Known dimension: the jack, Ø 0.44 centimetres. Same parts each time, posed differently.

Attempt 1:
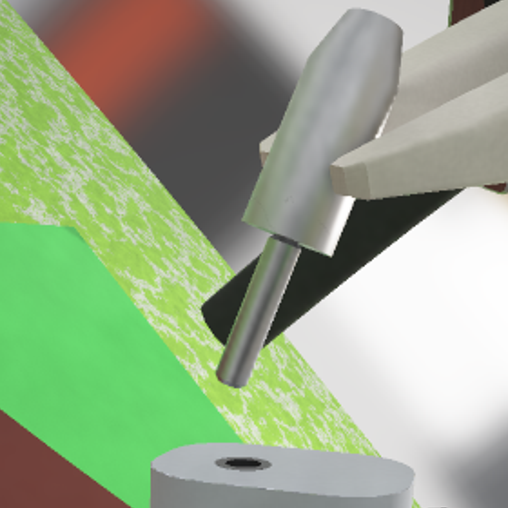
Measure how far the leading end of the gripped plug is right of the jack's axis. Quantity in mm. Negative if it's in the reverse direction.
-2.0
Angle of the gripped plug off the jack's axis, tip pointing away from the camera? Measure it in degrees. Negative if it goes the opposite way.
5
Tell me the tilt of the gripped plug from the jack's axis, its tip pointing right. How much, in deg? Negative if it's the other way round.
-19
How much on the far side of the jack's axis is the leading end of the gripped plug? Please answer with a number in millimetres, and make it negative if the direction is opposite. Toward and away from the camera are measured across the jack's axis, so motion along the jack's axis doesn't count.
-1.7
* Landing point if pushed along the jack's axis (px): (226, 466)
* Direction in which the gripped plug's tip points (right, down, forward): [-0.37, 0.91, 0.19]

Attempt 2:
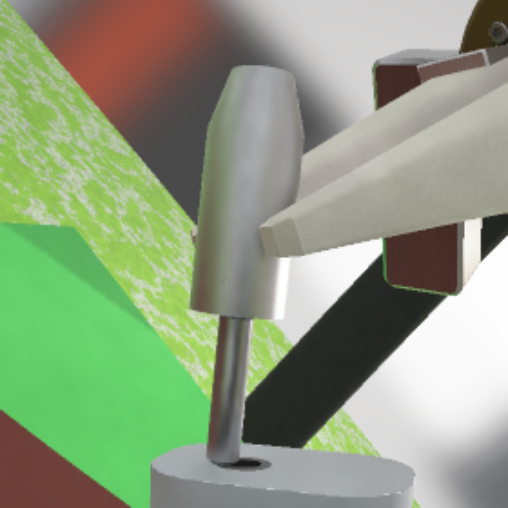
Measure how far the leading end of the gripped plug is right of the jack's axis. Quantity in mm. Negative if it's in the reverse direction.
-2.5
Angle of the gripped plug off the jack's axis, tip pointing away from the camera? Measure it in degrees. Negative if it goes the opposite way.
5
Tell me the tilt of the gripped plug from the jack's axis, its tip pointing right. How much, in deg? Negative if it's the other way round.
-3
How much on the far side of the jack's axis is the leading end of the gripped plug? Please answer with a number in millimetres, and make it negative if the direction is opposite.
-0.9
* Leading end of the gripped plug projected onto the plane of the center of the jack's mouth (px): (222, 464)
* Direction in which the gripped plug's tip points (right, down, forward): [-0.11, 0.97, 0.21]

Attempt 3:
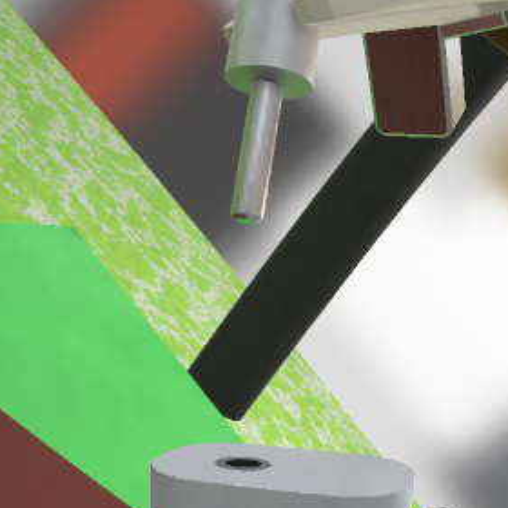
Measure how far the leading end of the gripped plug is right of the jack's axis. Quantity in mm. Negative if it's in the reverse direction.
-0.8
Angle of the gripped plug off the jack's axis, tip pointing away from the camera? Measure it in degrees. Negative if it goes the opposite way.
-4
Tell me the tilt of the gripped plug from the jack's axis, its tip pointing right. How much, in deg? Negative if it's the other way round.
-6
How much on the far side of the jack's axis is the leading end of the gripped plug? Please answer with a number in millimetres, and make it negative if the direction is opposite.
0.8
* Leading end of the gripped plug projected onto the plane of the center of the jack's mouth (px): (236, 461)
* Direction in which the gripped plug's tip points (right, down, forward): [-0.15, 0.99, 0.06]

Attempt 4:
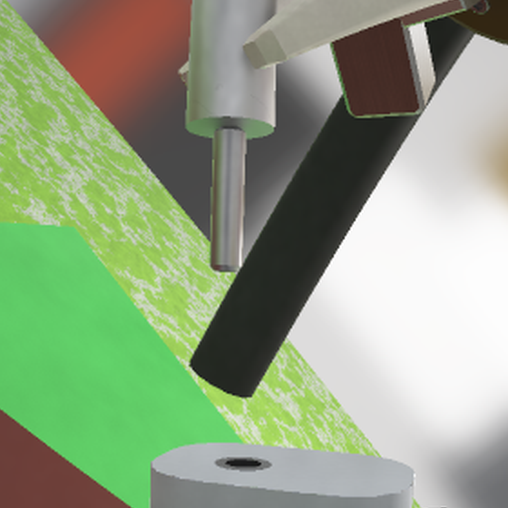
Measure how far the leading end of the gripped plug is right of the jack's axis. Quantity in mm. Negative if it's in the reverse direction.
-3.0
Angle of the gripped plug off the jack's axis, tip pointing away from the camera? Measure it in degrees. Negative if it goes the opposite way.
-1
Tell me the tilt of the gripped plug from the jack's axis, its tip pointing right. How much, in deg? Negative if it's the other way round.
1
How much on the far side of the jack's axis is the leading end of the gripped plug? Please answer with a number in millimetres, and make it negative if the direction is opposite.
3.1
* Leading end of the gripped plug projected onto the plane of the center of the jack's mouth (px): (218, 457)
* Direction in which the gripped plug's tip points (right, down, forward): [-0.03, 0.99, 0.12]

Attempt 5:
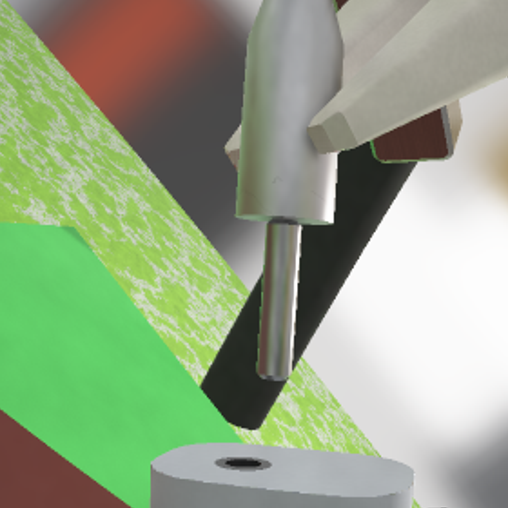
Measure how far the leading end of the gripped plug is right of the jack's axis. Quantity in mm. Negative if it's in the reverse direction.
3.1
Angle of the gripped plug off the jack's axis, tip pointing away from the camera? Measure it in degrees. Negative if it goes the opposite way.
3
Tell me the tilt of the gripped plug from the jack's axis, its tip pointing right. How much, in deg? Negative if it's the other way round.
-1
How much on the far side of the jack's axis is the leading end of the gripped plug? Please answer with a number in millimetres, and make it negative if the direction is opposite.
-3.3
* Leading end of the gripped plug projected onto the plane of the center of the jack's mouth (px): (269, 471)
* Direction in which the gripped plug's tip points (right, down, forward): [-0.06, 0.98, 0.18]

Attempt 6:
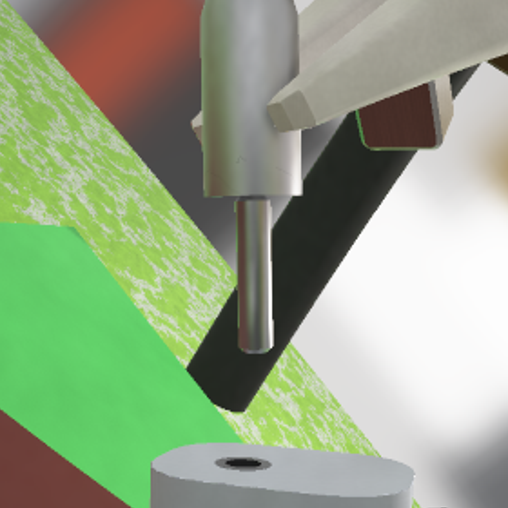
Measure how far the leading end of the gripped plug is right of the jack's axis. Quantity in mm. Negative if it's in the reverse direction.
1.0
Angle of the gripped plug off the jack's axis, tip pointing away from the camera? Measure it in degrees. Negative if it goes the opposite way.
8
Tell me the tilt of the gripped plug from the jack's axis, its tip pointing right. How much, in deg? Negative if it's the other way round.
4
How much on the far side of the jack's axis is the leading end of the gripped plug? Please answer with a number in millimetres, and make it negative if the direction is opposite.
-1.2
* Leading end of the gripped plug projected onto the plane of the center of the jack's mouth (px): (251, 466)
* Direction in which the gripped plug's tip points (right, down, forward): [0.02, 0.96, 0.28]
